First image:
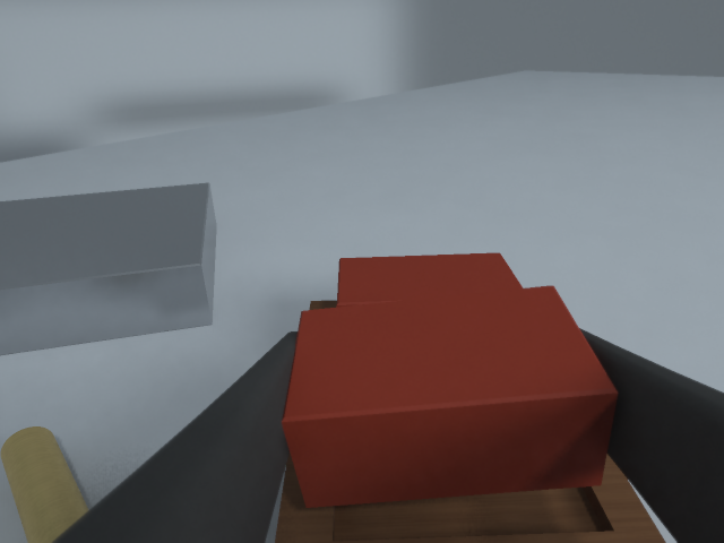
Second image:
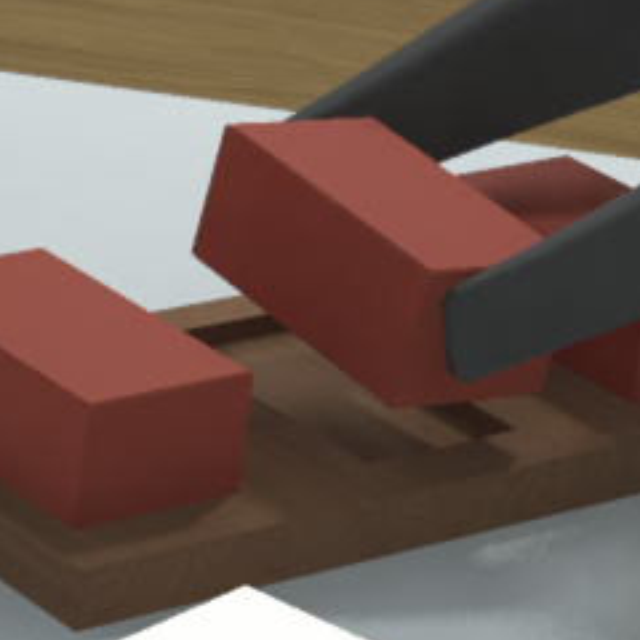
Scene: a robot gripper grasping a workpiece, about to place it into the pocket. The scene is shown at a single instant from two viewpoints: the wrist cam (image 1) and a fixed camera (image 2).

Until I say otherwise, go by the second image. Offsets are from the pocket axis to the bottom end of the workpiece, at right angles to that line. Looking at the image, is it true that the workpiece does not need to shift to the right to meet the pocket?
Yes

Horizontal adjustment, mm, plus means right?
-3 mm

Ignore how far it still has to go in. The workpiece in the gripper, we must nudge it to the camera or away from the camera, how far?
Away from the camera, 3 mm.

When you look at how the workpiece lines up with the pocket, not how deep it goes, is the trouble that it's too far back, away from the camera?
No

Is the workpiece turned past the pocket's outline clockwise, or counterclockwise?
clockwise

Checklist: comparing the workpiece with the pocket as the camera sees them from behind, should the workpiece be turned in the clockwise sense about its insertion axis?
No

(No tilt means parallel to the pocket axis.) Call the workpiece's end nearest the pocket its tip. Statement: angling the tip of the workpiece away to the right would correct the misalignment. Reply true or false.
true

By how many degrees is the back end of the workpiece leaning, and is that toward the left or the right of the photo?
7°, toward the right.
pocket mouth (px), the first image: (458, 471)
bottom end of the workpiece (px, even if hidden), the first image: (440, 432)
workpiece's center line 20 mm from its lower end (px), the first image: (435, 358)
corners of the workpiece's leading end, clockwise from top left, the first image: (321, 392), (545, 371), (596, 485), (310, 506)
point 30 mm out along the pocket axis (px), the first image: (466, 357)
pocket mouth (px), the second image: (333, 382)
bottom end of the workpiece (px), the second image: (362, 325)
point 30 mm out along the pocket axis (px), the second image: (357, 207)
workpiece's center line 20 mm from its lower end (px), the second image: (394, 211)
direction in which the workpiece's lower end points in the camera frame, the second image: [-0.24, 0.89, 0.38]
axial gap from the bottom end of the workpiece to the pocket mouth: 12 mm
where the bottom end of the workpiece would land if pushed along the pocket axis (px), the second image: (352, 392)
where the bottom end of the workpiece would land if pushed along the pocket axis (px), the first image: (438, 472)

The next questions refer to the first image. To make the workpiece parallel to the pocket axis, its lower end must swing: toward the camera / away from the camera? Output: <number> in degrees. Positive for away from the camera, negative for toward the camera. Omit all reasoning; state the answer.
-6
